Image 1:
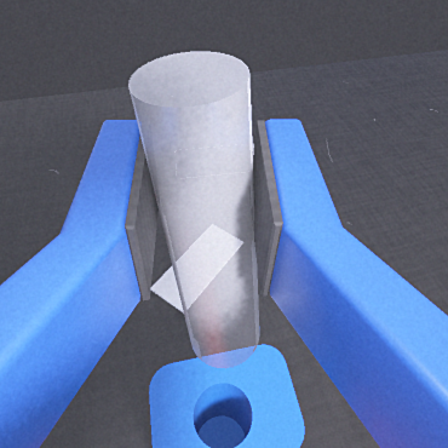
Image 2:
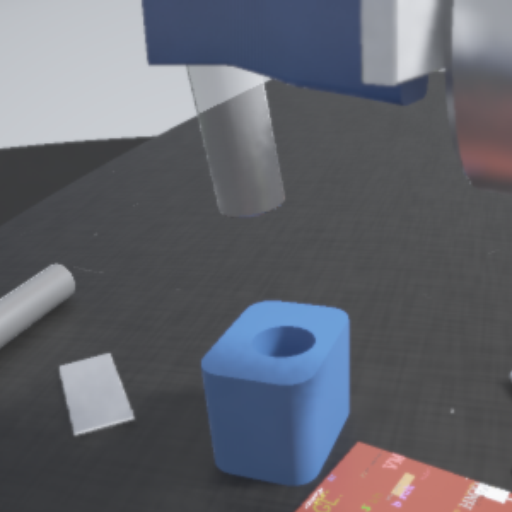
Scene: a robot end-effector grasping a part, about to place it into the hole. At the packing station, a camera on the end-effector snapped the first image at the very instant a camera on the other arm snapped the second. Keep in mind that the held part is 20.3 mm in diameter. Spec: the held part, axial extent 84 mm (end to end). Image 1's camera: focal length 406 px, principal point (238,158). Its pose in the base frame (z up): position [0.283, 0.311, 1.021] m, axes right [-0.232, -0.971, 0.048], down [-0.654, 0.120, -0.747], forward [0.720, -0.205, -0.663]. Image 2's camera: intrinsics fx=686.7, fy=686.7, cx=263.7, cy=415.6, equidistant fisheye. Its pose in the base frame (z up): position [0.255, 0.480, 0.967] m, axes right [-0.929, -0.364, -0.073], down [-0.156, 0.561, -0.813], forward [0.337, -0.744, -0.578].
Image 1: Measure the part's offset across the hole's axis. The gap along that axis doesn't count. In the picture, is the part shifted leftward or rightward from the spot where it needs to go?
It's shifted leftward.
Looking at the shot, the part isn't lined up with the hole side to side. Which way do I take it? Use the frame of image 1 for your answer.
Right
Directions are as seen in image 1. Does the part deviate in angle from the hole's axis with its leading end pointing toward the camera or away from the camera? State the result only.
toward
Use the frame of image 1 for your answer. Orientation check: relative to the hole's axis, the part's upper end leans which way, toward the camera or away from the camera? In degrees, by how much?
away, 3°
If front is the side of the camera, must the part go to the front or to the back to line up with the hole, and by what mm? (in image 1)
To the front, 7.6 mm.
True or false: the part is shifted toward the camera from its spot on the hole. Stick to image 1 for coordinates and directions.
False
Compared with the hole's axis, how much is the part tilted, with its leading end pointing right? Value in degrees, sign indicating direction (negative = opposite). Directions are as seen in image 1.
6
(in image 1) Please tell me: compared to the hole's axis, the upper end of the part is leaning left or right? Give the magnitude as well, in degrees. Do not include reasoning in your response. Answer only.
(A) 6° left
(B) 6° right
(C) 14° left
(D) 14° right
A
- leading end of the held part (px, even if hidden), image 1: (225,334)
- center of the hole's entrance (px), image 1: (223,415)
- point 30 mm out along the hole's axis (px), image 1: (225,382)
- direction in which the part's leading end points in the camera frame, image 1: [0.05, 0.79, 0.62]
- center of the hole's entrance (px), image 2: (283,341)
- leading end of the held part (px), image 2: (252,206)
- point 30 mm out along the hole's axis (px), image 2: (277,256)
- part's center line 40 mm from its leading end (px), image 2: (226,79)
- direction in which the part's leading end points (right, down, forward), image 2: [0.18, 0.77, 0.61]
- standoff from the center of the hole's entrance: 4.57 cm
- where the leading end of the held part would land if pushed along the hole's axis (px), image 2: (263,336)
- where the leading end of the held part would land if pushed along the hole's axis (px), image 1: (222,391)
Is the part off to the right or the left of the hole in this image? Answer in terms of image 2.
The left
